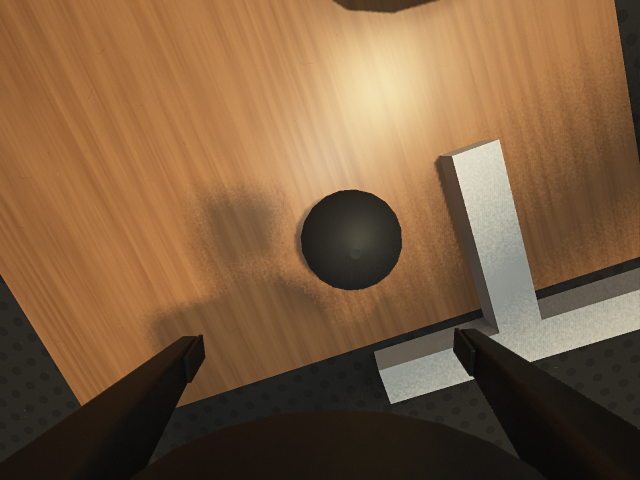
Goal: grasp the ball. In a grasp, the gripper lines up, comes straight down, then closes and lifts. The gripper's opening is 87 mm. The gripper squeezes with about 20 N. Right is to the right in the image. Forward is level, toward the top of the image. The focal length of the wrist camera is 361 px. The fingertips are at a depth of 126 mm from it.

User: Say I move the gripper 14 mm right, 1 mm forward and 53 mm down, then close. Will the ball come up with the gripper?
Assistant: No.

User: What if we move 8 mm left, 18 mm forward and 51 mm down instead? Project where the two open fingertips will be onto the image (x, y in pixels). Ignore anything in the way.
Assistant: [218, 255] and [401, 249]

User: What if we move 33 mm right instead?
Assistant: [298, 346] and [548, 339]
